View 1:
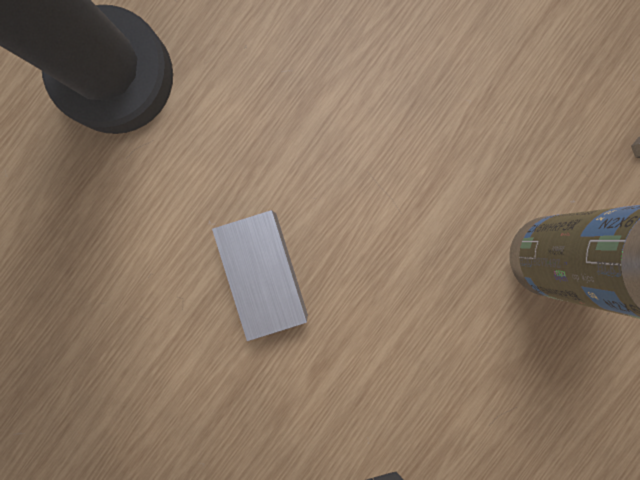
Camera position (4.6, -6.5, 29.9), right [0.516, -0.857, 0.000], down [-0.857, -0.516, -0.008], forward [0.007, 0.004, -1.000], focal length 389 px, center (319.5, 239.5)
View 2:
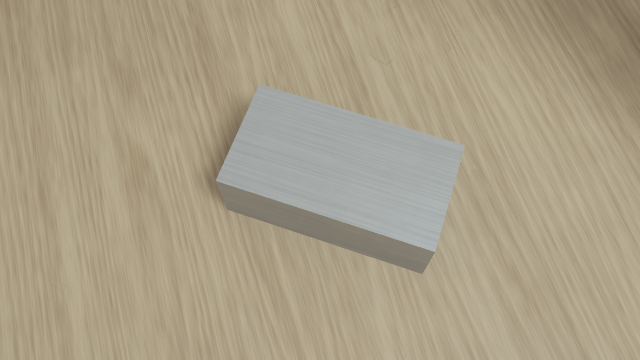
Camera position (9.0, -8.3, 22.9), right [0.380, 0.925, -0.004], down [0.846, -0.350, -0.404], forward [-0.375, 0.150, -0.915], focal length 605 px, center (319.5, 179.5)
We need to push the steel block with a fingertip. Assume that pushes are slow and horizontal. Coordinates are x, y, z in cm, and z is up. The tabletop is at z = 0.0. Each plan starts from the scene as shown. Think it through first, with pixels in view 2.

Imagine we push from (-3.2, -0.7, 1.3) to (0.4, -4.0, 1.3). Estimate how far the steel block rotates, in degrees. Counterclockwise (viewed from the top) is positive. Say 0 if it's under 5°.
Center of mass: (340, 178)
Path: (377, 78) to (340, 178)
The line of the push goes through the center of mass.
That leaves almost no lever to turn it.
Answer: 0

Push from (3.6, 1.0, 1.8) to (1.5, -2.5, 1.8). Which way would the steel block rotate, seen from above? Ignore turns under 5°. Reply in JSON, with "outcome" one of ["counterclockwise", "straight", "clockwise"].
Center of mass: (340, 178)
Path: (497, 198) to (388, 182)
The line of the push goes through the center of mass.
That leaves almost no lever to turn it.
Answer: {"outcome": "straight"}

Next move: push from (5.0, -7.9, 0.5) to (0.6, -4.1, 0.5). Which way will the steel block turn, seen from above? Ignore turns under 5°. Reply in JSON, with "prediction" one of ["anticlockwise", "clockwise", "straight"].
Center of mass: (340, 178)
Path: (289, 330) to (339, 191)
The line of the push goes through the center of mass.
That leaves almost no lever to turn it.
Answer: {"prediction": "straight"}

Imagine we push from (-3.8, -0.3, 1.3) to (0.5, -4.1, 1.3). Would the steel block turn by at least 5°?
Center of mass: (340, 178)
Path: (382, 64) to (339, 181)
The line of the push goes through the center of mass.
That leaves almost no lever to turn it.
Answer: No

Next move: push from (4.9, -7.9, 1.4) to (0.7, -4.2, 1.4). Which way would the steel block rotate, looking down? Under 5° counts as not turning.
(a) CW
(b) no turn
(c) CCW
Center of mass: (340, 178)
Path: (287, 322) to (337, 186)
The line of the push goes through the center of mass.
That leaves almost no lever to turn it.
Answer: b
